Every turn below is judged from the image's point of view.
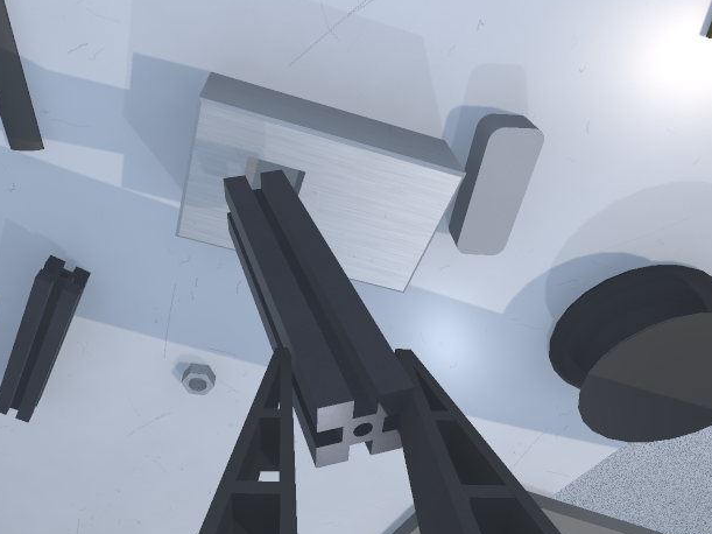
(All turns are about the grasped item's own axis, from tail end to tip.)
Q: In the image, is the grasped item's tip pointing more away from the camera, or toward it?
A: Away
